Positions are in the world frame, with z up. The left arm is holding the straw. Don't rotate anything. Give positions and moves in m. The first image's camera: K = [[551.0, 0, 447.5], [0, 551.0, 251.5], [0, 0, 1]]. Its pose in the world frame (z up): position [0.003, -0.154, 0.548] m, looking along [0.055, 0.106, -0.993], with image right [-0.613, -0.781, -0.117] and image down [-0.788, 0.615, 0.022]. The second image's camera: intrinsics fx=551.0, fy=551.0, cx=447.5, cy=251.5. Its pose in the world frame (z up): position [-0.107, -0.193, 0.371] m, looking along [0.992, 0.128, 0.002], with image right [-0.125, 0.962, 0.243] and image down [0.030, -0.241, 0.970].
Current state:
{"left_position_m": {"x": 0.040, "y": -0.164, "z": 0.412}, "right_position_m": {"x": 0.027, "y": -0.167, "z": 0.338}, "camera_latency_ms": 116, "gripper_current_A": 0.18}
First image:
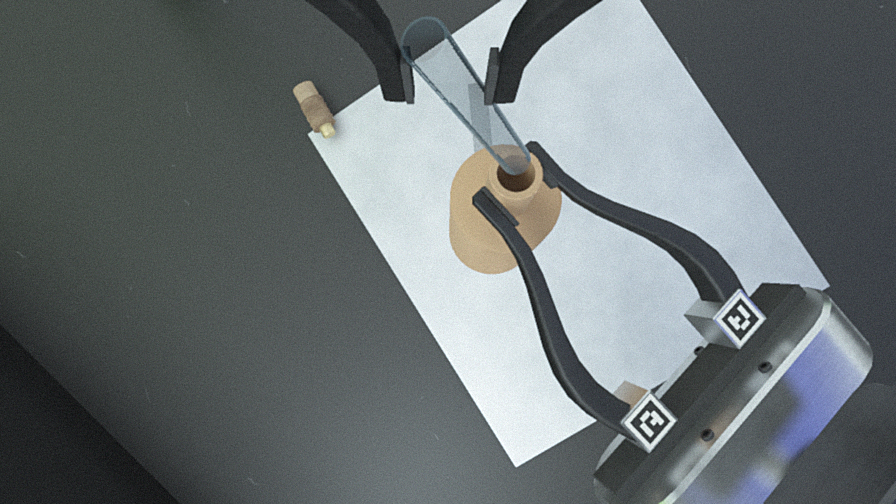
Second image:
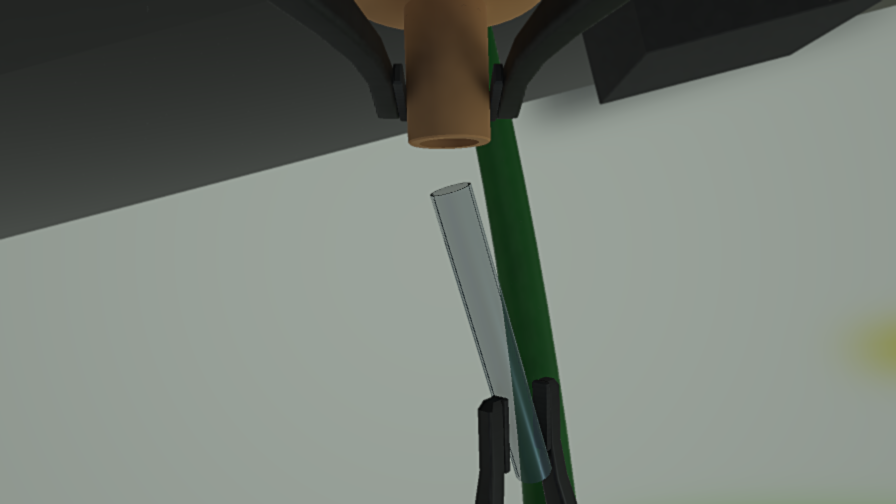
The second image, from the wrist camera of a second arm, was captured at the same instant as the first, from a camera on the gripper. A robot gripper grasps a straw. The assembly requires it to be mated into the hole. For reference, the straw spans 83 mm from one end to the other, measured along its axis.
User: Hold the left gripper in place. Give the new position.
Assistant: {"x": 0.040, "y": -0.164, "z": 0.412}
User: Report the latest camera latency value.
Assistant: 116 ms
